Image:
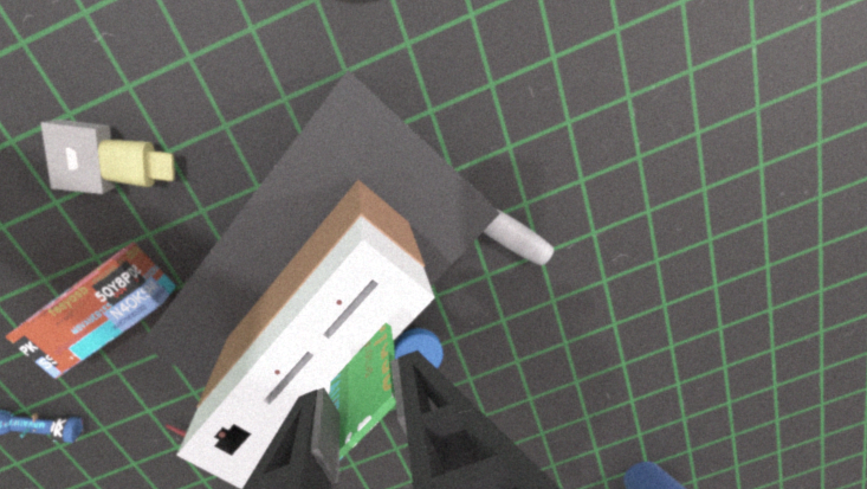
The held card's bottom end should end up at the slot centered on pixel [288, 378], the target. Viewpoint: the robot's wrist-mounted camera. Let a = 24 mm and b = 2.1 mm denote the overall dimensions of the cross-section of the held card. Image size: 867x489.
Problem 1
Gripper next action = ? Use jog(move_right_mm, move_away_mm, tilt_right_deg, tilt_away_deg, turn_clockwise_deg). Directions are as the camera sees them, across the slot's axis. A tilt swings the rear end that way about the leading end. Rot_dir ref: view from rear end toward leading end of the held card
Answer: jog(-20.2, 24.9, 1, -2, 1)
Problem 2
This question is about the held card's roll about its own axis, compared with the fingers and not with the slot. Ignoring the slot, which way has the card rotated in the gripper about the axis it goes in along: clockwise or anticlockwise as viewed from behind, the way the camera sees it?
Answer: anticlockwise
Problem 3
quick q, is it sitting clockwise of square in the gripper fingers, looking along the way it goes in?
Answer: no
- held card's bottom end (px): (360, 354)
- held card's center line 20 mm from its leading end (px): (359, 400)
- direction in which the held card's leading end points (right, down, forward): [-0.06, -0.46, 0.89]
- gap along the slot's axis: 23.0 mm
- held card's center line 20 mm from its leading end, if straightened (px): (361, 398)
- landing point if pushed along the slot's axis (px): (358, 316)
